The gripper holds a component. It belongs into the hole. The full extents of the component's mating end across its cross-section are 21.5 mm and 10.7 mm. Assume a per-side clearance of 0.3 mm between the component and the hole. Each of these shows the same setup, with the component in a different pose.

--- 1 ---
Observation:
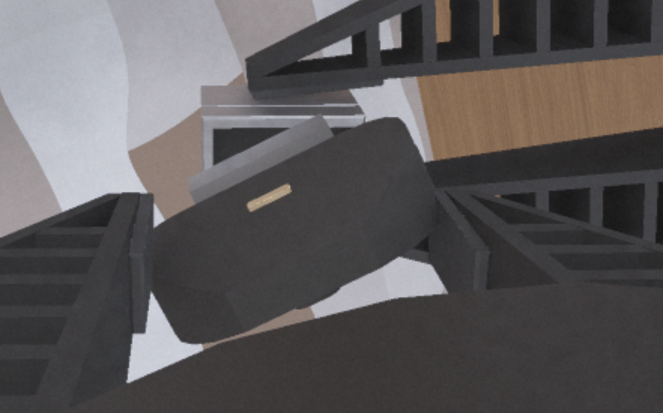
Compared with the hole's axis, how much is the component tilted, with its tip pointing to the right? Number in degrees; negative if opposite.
-1
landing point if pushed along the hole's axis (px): [265, 157]

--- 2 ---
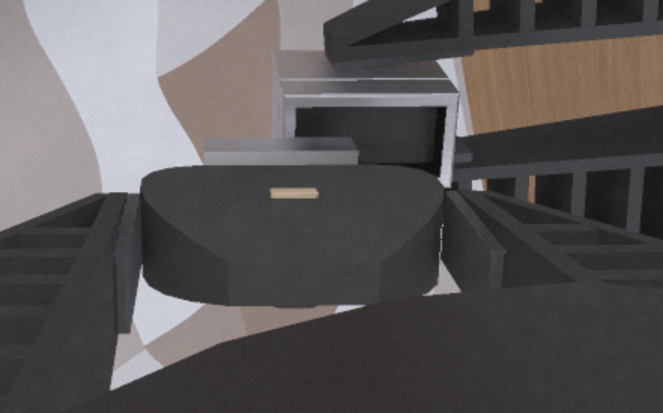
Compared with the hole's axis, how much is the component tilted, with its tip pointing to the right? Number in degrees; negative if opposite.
-2
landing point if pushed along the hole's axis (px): [275, 169]

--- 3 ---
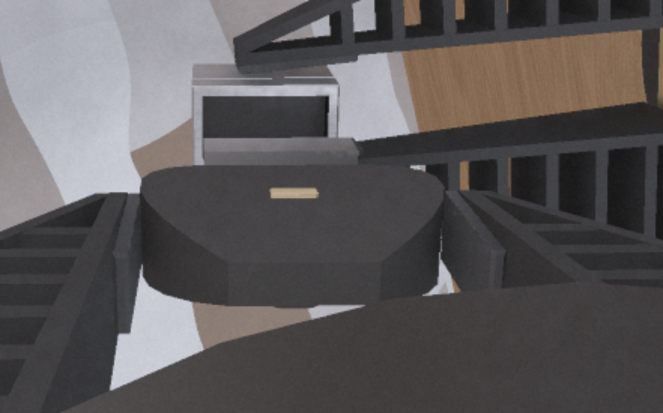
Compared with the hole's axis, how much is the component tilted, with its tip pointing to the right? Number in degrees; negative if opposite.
0
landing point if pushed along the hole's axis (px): [265, 127]

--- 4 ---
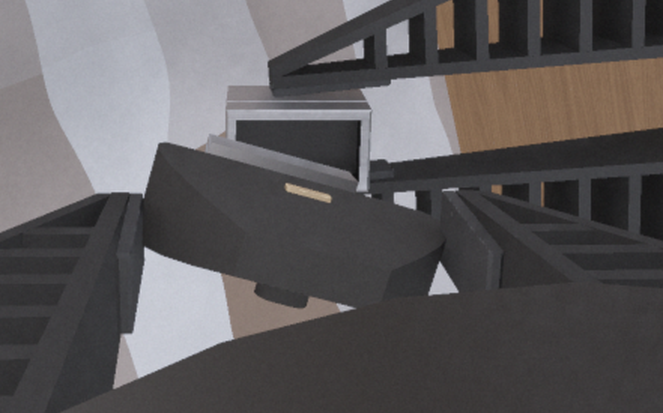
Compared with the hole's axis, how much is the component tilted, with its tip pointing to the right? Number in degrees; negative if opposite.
-5
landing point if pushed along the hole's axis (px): [265, 138]

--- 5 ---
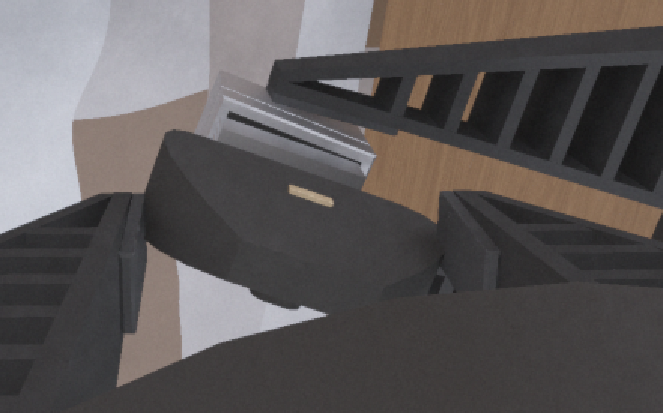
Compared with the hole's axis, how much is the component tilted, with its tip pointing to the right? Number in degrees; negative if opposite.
0
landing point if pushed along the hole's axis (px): [274, 161]
